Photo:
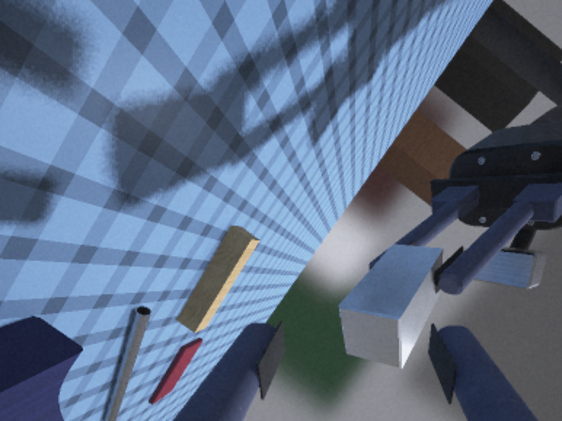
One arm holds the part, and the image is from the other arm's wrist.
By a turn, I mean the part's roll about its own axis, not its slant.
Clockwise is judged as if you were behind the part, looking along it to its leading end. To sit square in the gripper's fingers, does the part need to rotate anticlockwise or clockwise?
clockwise
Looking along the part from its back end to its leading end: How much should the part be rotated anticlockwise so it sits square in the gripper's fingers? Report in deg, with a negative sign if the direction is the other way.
-6.3
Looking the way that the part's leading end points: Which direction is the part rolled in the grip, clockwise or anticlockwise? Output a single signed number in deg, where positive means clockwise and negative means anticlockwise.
-6.3
